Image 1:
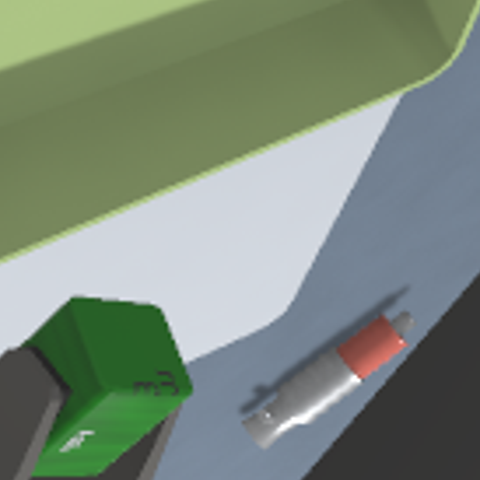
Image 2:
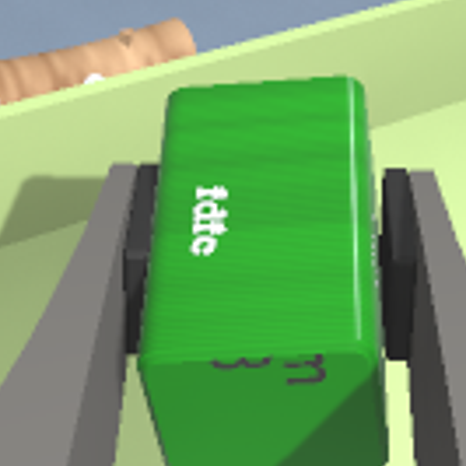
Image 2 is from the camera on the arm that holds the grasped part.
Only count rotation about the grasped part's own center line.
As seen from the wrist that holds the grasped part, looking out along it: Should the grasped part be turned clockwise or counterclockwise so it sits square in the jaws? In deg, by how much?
7.6° clockwise
